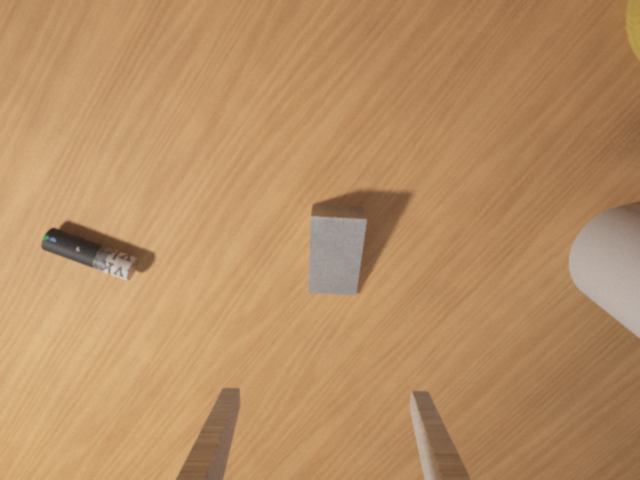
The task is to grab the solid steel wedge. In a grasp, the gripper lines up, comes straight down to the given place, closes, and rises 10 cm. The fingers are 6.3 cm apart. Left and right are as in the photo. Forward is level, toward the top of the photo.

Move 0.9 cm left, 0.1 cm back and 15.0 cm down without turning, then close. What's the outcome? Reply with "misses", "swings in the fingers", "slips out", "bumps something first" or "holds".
misses

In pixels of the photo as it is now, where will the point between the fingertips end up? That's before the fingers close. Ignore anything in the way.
[313, 256]

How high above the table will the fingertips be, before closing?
3.3 cm
